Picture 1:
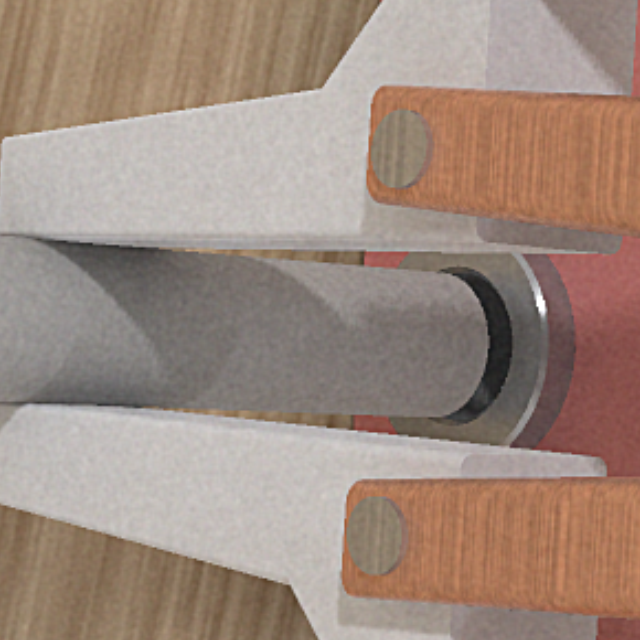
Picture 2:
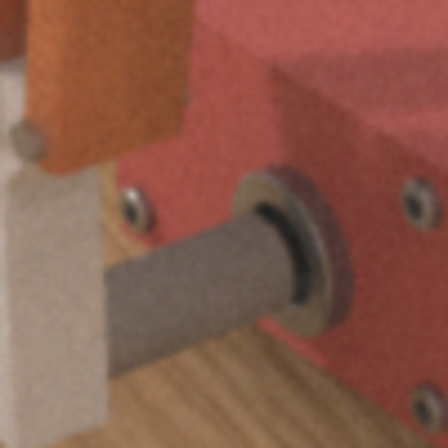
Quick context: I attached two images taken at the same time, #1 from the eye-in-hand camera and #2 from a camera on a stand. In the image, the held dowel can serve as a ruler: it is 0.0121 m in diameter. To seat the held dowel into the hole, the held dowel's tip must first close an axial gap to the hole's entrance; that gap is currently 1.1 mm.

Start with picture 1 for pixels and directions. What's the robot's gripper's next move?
It's lined up and straight, so push it straight in.
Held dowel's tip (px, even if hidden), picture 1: (444, 345)
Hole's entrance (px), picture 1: (453, 346)
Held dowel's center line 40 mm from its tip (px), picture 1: (50, 321)
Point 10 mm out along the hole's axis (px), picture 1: (364, 340)
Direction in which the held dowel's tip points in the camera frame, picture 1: [0.83, 0.04, 0.55]
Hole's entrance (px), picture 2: (277, 256)
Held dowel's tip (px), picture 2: (270, 259)
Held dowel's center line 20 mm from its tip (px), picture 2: (126, 316)
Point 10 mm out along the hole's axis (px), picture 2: (207, 284)
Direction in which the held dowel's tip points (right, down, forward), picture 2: [0.82, -0.36, 0.44]
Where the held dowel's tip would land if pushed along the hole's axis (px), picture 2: (278, 256)
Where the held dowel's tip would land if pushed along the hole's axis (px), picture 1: (453, 346)
